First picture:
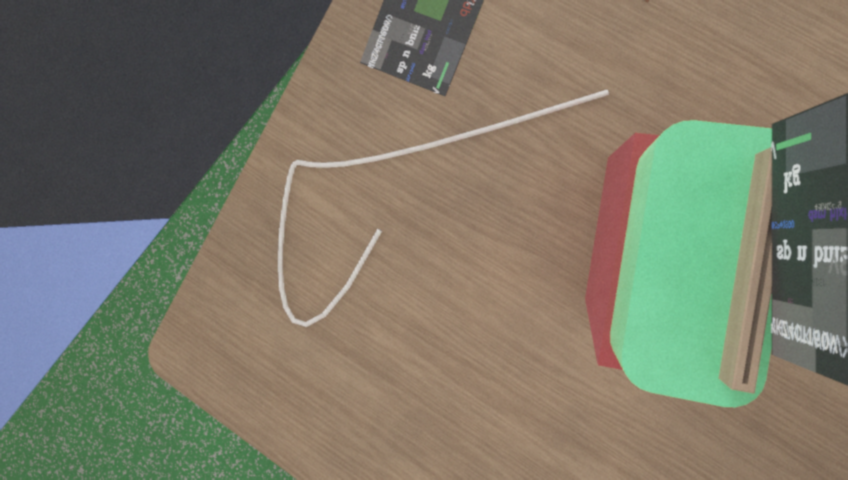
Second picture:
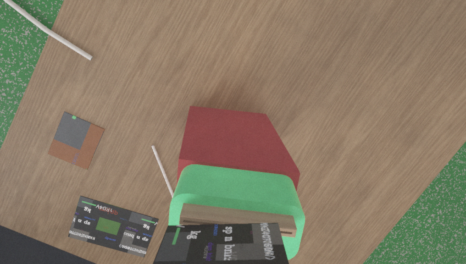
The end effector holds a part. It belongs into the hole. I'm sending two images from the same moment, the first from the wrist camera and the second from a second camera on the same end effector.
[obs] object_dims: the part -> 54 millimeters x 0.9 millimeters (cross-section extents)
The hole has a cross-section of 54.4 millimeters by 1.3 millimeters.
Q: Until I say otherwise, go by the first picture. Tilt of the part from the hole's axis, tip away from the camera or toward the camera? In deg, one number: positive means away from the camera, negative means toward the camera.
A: -6
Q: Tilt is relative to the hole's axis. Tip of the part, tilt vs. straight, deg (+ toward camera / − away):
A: 6°
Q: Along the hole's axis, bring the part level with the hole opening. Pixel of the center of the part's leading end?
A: x=772, y=239
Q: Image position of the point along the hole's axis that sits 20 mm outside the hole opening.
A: x=796, y=274
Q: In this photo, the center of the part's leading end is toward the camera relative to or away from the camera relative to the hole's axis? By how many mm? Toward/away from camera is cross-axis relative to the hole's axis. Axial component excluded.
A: Away, 2 mm
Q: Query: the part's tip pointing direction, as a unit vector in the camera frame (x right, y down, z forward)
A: [0.10, 0.00, 0.99]
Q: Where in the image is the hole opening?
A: x=763, y=270
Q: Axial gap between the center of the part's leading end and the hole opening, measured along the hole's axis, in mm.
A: 0 mm
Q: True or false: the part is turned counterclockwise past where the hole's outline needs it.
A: True
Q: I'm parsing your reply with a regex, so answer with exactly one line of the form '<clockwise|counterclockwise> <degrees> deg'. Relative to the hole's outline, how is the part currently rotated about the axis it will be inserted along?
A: counterclockwise 9 deg
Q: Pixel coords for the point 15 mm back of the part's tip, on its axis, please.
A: x=806, y=239
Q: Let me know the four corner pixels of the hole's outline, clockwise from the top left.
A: x=778, y=160, x=784, y=160, x=748, y=380, x=742, y=379
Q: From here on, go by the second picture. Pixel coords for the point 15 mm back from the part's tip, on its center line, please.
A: x=221, y=240
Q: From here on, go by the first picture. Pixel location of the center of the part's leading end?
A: x=773, y=239
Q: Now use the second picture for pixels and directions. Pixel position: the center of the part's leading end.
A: x=223, y=224
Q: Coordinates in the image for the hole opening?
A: x=238, y=227
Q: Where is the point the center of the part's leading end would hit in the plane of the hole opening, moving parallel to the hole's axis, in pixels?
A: x=223, y=224
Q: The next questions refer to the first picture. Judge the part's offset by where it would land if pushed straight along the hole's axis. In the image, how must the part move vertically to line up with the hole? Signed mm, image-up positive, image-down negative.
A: -7 mm
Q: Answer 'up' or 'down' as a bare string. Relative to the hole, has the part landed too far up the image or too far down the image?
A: up
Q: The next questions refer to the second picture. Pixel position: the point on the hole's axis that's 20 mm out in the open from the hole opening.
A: x=238, y=254
